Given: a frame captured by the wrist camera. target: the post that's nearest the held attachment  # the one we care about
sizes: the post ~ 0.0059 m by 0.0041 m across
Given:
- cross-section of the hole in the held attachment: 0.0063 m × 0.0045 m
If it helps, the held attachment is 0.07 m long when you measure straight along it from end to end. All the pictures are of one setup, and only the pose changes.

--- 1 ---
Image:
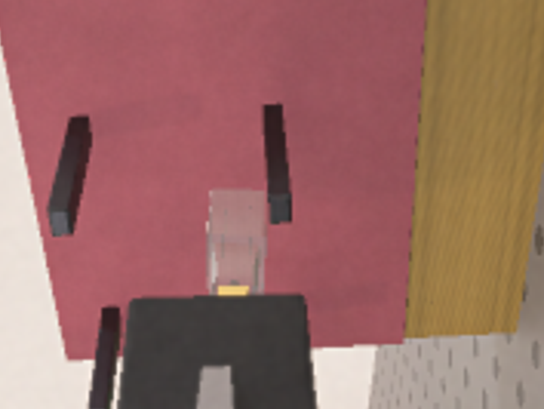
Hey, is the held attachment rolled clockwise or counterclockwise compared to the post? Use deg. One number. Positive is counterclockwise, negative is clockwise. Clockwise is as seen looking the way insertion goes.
-4.1
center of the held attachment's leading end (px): (238, 217)
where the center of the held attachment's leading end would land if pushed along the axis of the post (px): (238, 212)

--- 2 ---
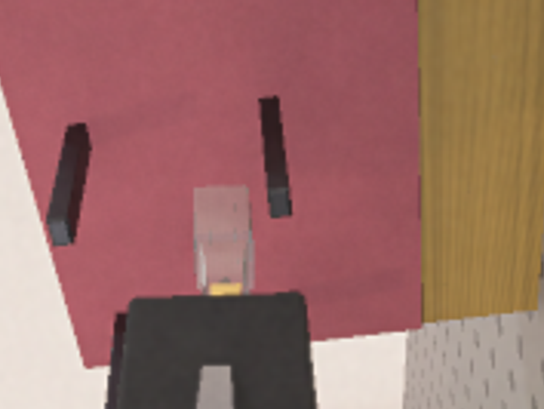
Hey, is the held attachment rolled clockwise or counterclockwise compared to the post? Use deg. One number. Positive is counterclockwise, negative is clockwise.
-6.1
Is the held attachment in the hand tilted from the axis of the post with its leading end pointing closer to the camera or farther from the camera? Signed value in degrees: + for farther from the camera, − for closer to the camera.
-0.5
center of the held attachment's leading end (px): (221, 214)
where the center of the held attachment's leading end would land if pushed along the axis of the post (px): (221, 213)
